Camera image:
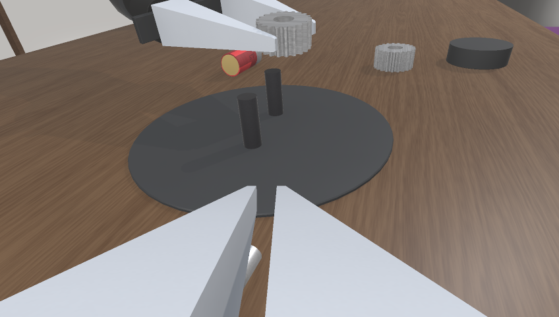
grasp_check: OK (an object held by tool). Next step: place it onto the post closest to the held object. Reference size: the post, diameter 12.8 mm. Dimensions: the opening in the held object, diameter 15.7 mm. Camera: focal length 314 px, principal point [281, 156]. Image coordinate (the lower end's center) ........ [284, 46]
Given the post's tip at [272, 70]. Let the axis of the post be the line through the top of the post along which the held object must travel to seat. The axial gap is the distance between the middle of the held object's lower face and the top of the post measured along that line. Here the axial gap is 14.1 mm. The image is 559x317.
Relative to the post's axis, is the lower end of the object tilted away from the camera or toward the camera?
Away

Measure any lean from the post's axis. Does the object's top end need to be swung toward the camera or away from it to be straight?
The top end needs to be swung away from the camera.

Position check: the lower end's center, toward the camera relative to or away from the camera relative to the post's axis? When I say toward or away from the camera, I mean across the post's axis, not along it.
Away

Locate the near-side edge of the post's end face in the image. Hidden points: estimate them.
[272, 73]

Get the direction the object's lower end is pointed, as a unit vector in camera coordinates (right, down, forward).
[0.05, 0.77, 0.63]

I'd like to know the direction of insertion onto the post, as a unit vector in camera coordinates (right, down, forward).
[0.06, 0.84, 0.53]
